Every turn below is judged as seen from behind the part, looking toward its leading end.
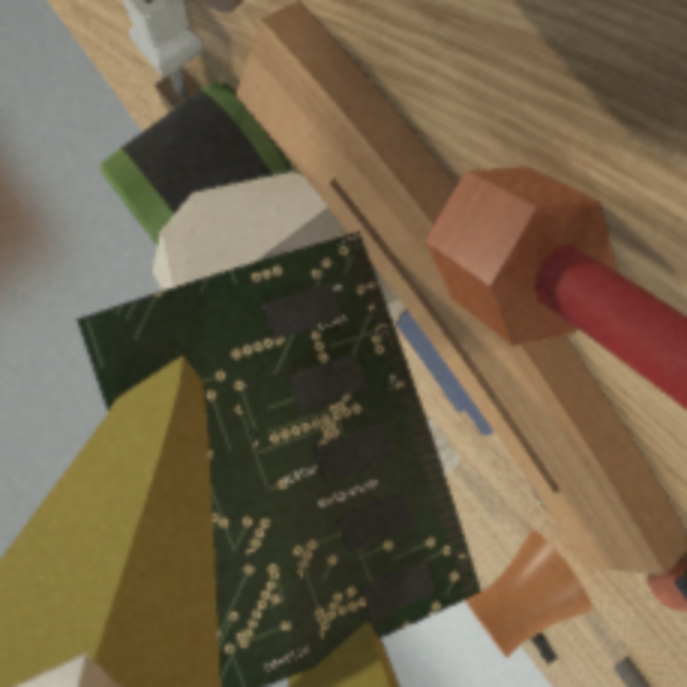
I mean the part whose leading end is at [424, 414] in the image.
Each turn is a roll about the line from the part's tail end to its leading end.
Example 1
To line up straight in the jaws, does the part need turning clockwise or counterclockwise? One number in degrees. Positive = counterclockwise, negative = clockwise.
-19
